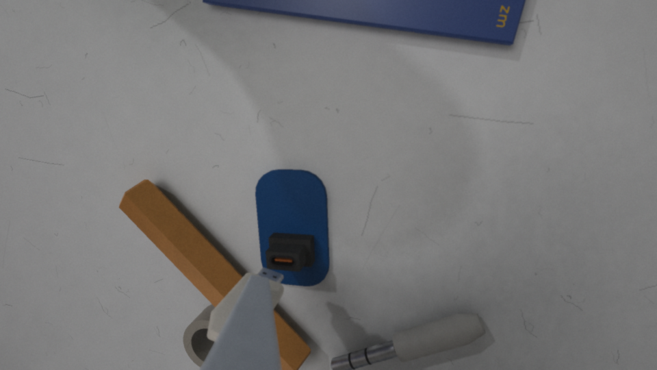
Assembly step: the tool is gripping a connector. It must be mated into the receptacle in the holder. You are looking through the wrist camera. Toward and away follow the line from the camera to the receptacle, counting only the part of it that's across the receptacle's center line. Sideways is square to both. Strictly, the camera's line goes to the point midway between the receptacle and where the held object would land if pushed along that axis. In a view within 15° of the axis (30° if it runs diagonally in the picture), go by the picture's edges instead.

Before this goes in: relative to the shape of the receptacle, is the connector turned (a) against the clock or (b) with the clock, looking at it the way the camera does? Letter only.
b

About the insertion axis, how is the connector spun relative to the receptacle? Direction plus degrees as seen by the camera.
CW 17°

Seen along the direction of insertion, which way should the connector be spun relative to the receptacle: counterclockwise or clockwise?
It should be spun counterclockwise.
